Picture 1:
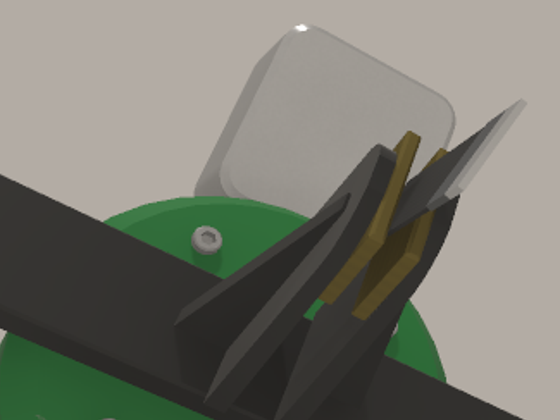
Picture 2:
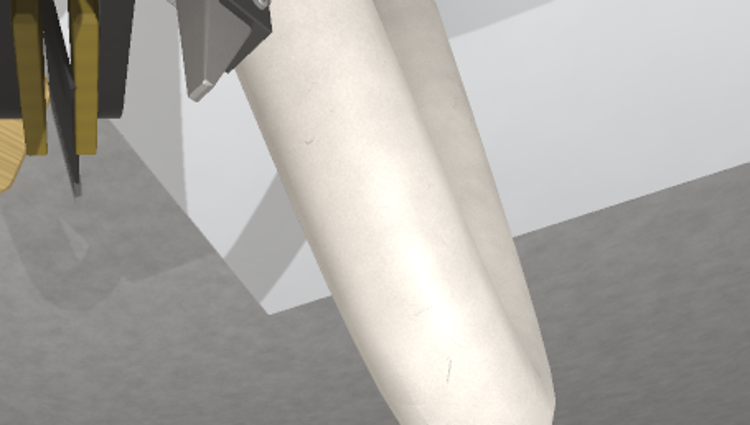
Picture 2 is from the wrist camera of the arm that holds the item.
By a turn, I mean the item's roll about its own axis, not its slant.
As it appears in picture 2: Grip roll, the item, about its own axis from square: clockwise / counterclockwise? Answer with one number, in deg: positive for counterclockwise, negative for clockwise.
12

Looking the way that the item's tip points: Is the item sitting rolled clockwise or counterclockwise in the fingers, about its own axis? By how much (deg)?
counterclockwise, 12°
